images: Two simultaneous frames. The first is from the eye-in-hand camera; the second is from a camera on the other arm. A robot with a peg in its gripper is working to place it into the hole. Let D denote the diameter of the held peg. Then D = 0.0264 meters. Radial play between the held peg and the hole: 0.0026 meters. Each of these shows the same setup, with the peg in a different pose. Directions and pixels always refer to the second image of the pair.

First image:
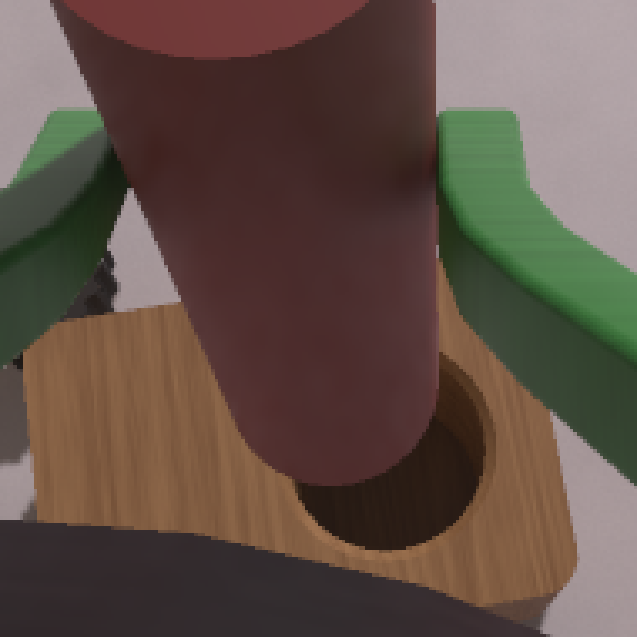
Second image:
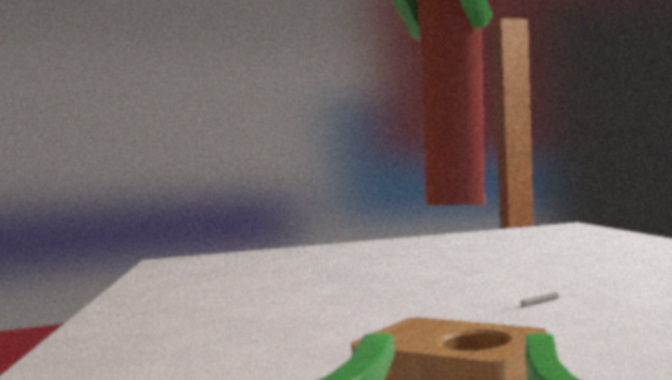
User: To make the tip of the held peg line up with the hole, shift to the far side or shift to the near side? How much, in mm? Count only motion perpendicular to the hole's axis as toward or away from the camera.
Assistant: near side, 2 mm
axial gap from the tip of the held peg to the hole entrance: 62 mm

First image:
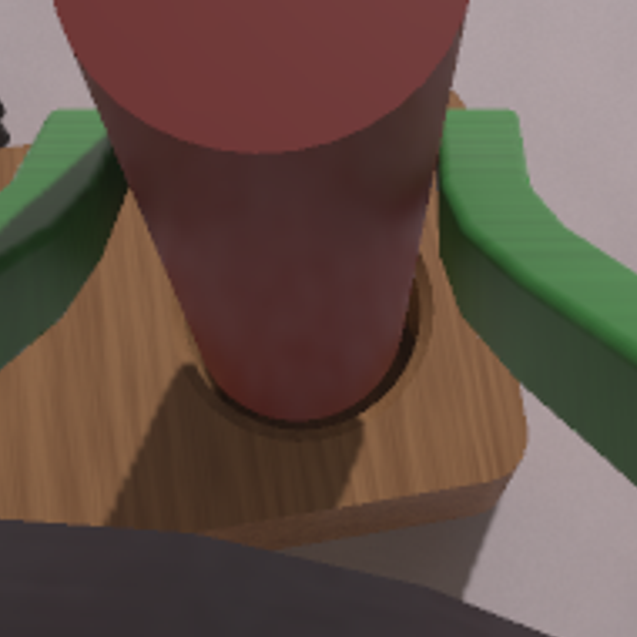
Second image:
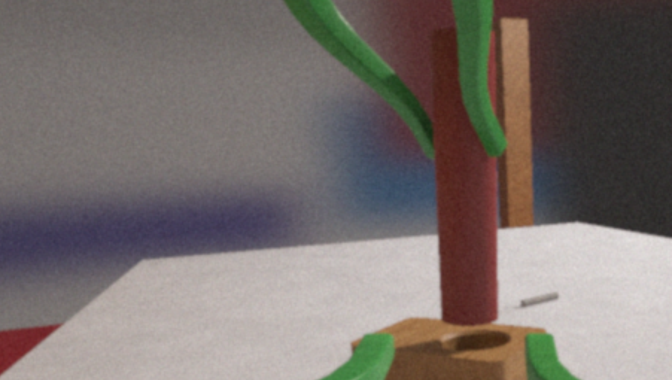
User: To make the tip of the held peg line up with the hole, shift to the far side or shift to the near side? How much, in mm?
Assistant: far side, 3 mm
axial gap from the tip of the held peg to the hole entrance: 11 mm

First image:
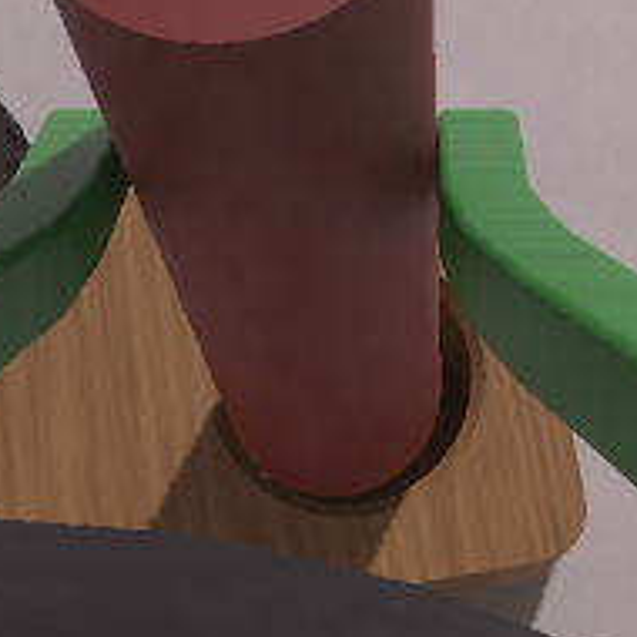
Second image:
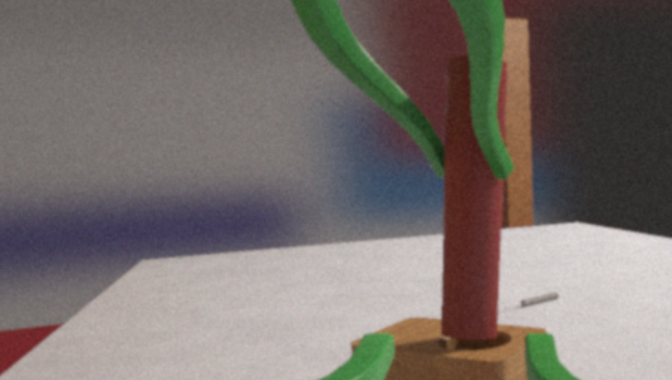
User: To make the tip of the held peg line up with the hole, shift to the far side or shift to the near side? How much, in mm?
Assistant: far side, 1 mm
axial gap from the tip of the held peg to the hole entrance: 3 mm

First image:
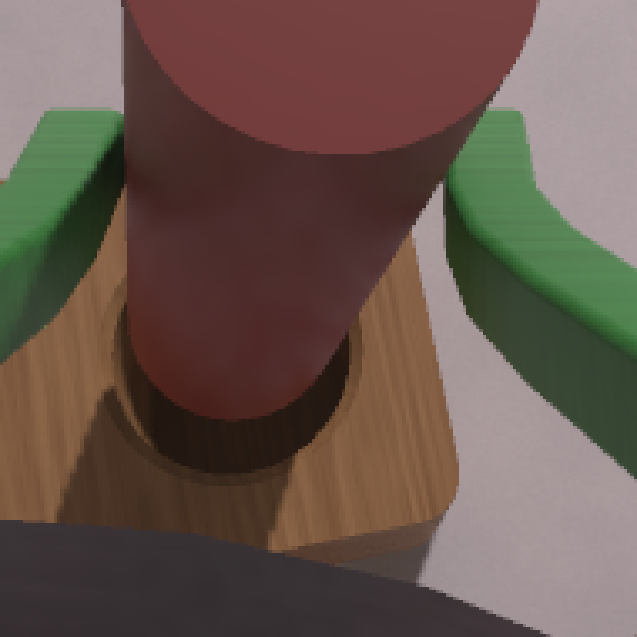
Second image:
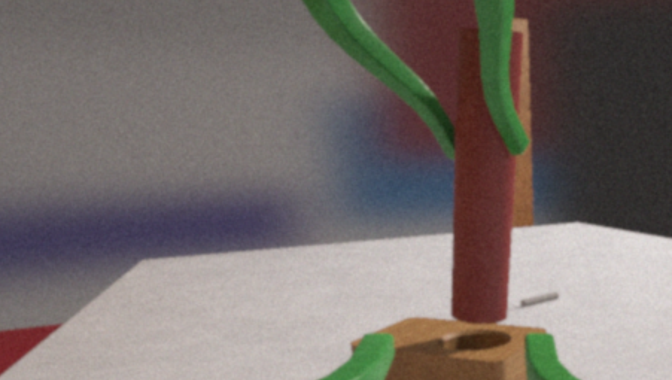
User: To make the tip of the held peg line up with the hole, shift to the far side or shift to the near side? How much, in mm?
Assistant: near side, 1 mm
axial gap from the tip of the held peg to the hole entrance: 11 mm

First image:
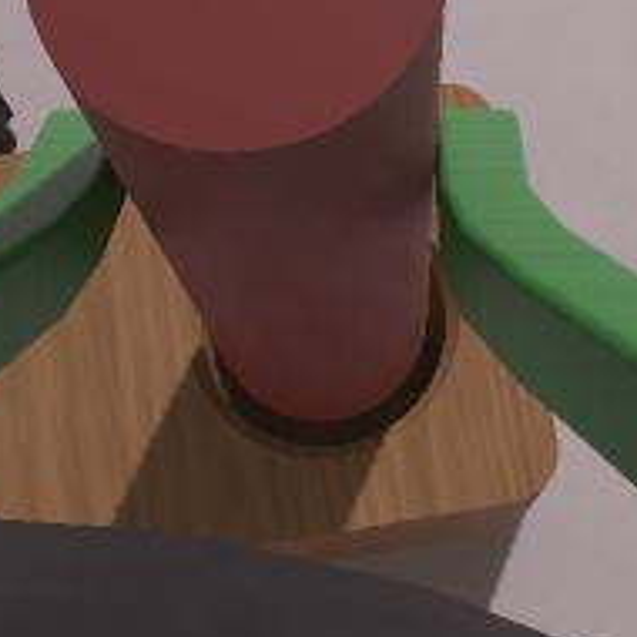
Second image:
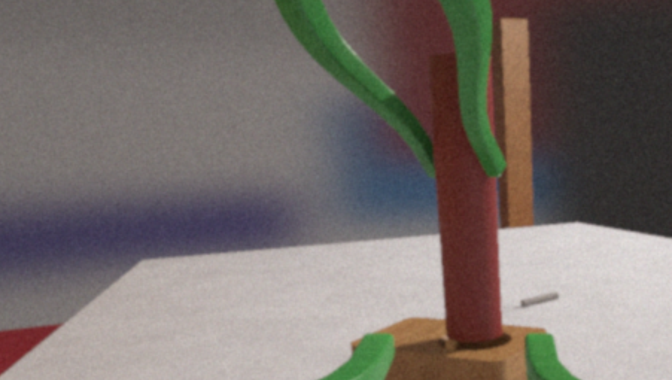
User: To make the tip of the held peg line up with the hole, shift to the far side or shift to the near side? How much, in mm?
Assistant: 0 mm
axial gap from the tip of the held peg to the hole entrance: 3 mm
